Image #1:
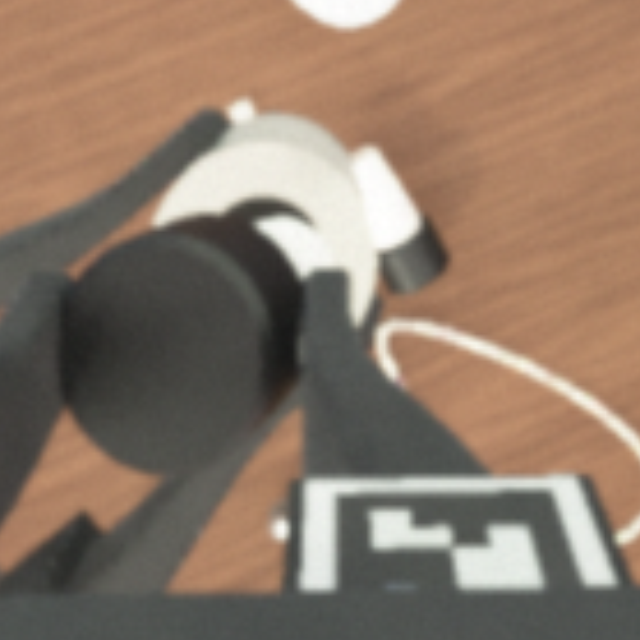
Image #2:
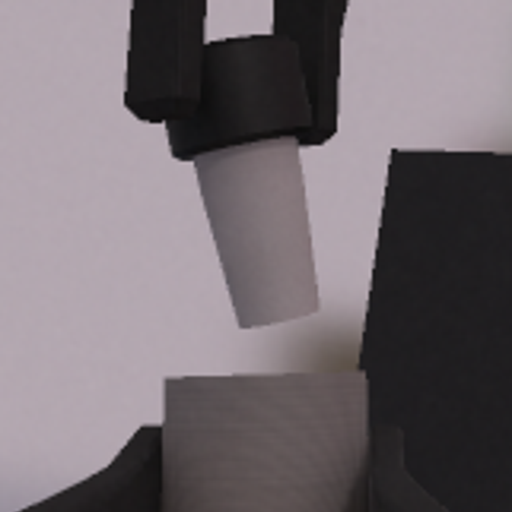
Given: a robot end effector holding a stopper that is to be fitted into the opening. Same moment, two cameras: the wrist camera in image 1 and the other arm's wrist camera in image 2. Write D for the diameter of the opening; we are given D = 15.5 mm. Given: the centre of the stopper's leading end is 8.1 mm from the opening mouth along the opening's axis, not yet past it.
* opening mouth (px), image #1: [262, 259]
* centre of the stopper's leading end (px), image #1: [283, 271]
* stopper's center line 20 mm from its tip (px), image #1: [230, 307]
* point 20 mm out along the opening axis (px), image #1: [256, 294]
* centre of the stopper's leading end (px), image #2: [279, 317]
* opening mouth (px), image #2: [266, 374]
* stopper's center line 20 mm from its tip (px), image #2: [252, 184]
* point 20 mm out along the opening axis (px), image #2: [265, 235]
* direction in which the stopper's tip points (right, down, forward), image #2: [0.21, 0.98, -0.04]
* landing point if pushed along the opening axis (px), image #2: [280, 374]
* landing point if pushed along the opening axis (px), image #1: [285, 258]

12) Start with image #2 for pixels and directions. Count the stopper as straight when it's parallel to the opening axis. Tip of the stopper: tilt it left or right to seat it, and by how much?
Left by 11°

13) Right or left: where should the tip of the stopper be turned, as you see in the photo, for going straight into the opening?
left

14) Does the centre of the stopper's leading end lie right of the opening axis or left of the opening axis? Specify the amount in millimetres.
2 mm right

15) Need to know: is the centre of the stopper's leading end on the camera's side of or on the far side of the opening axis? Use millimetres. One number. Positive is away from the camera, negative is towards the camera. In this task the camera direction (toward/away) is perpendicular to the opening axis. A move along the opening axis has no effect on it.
2

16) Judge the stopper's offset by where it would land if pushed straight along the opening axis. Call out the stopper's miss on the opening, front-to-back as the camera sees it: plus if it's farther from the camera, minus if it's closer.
+2 mm

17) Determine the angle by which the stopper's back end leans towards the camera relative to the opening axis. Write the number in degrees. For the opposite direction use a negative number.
10
